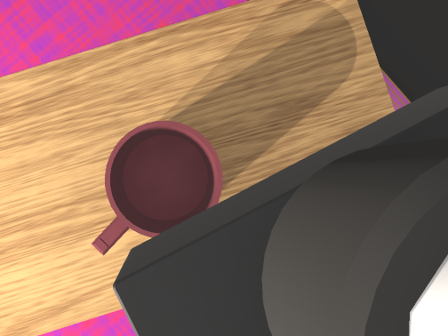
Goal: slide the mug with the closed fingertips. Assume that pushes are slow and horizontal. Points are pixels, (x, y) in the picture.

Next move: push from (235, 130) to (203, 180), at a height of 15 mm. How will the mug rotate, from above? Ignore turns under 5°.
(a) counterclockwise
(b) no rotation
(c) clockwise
c
